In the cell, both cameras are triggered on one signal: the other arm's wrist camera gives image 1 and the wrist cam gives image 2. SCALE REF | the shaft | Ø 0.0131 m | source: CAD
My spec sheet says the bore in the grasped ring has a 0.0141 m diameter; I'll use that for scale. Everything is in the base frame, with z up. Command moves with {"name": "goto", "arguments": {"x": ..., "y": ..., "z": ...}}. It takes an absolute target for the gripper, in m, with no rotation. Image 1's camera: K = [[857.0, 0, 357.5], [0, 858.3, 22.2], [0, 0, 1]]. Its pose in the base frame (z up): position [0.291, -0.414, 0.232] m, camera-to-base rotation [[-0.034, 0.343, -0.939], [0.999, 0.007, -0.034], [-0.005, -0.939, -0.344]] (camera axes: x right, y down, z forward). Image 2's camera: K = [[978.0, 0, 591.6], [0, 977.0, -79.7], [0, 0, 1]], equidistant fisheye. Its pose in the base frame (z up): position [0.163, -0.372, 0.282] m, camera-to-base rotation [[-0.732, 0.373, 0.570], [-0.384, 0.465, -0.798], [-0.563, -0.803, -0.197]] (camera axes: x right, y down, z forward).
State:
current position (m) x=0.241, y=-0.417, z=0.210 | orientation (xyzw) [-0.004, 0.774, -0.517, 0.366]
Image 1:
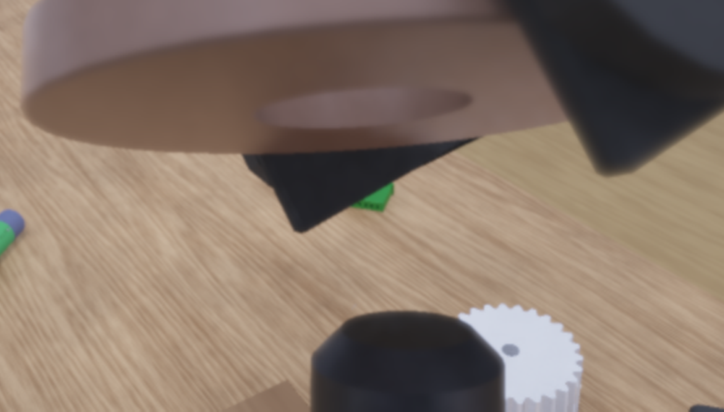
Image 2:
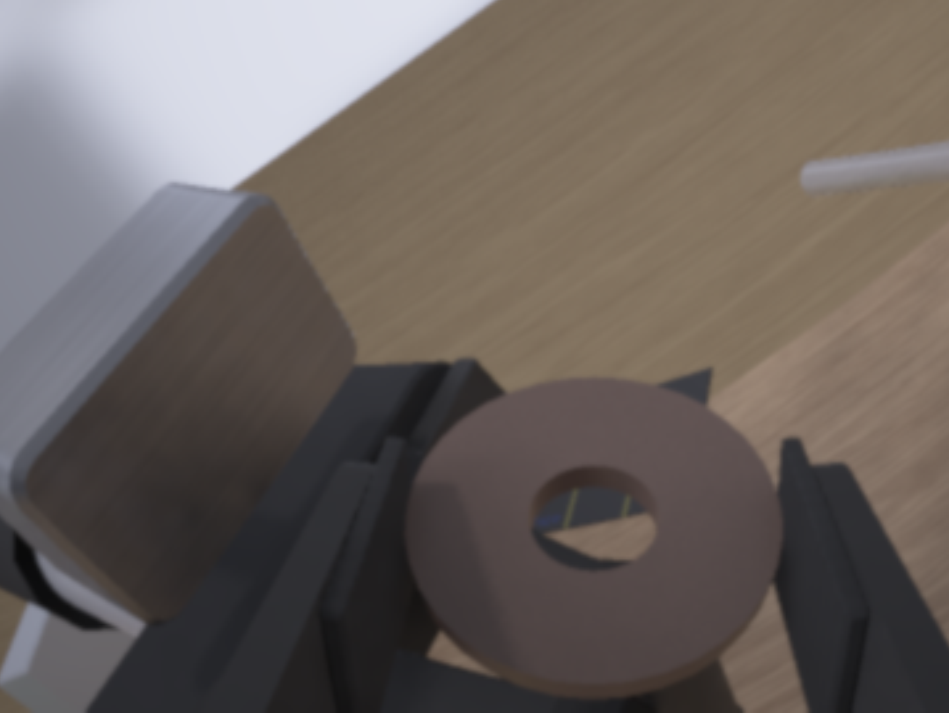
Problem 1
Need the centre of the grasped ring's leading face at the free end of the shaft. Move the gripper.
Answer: {"name": "goto", "arguments": {"x": 0.243, "y": -0.414, "z": 0.194}}
